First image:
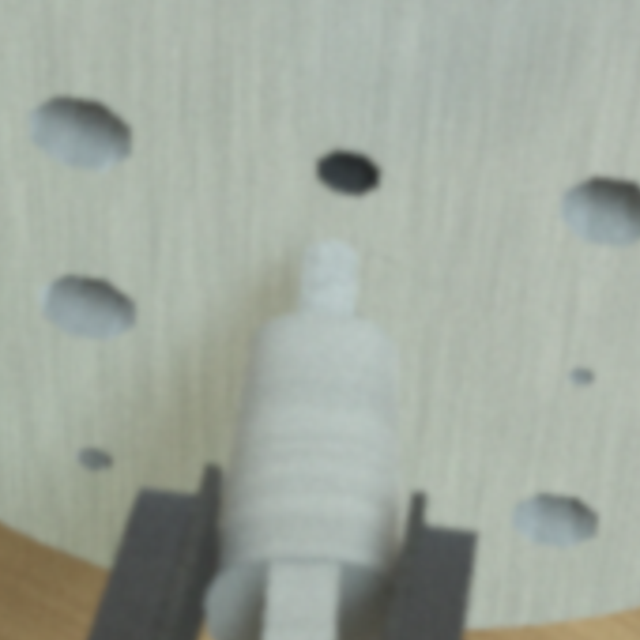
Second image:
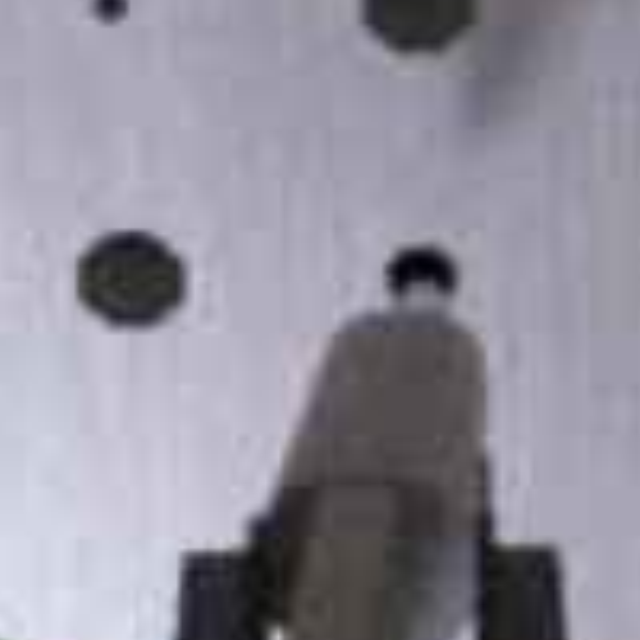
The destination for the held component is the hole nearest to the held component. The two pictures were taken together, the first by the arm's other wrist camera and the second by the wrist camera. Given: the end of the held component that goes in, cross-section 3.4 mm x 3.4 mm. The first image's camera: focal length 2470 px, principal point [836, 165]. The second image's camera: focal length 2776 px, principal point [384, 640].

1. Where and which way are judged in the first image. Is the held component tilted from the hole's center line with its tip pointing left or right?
left
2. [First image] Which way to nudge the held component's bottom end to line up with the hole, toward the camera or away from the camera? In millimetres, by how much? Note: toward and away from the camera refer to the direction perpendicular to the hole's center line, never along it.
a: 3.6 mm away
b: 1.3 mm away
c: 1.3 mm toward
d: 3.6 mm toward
c
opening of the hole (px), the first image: [348, 173]
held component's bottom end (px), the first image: [330, 257]
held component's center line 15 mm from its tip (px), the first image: [317, 437]
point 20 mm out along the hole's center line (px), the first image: [294, 402]
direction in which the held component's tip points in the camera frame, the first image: [-0.09, -0.72, 0.69]
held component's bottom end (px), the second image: [422, 309]
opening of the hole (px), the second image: [421, 277]
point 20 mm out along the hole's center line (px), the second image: [425, 444]
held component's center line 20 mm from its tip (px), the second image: [384, 488]
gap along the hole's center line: 6.6 mm
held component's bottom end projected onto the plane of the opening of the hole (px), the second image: [421, 258]
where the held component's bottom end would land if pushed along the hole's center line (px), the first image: [347, 186]
